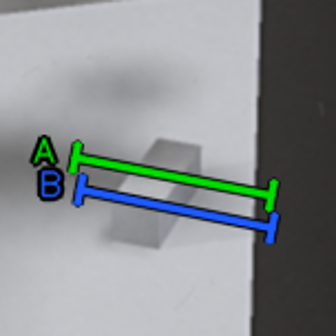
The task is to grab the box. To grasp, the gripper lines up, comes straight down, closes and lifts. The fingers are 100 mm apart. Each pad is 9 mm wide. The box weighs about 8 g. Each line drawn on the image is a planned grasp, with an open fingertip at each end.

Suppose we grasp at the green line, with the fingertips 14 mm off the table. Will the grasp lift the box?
Yes
